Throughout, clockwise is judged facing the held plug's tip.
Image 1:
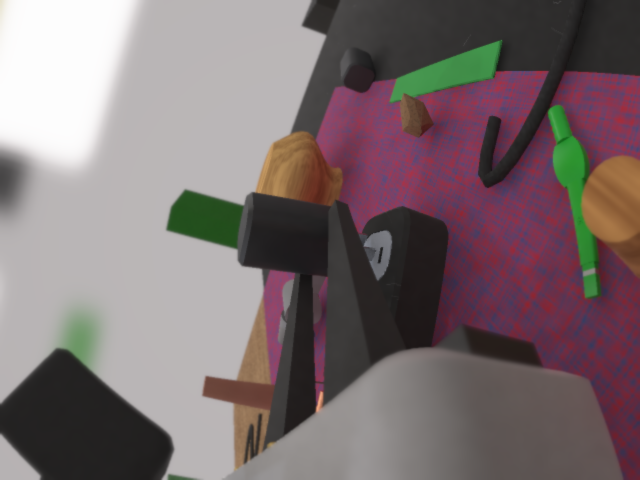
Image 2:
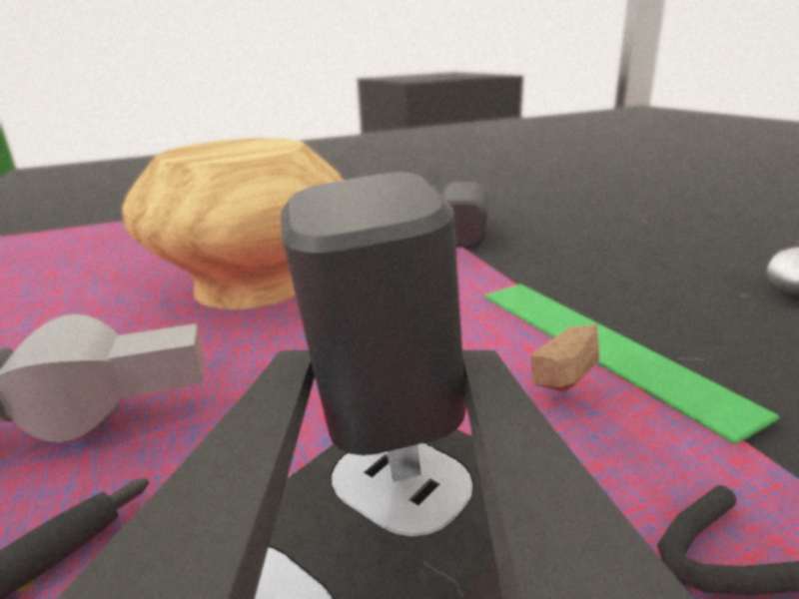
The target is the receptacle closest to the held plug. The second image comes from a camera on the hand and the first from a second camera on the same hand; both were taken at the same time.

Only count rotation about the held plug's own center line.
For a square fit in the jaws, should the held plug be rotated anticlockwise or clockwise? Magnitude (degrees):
anticlockwise, 12°
